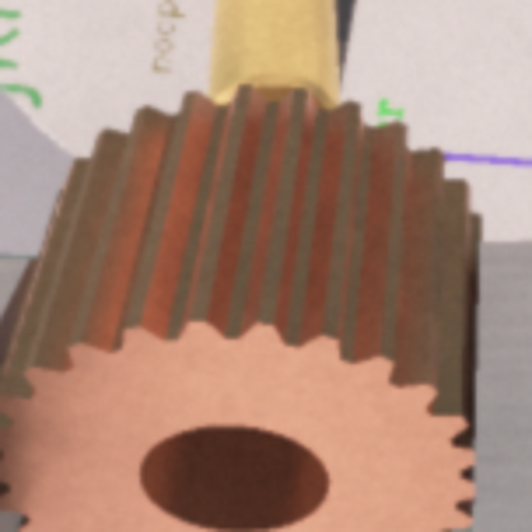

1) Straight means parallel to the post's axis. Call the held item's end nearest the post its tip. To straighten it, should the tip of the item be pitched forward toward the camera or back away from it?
The tip should be pitched back away from the camera.

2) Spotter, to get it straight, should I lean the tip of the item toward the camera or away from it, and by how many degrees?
Away from the camera, 9°

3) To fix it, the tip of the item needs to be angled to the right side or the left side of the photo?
It needs to be angled to the left side.

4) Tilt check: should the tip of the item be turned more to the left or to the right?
left

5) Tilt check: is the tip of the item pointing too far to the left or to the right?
right
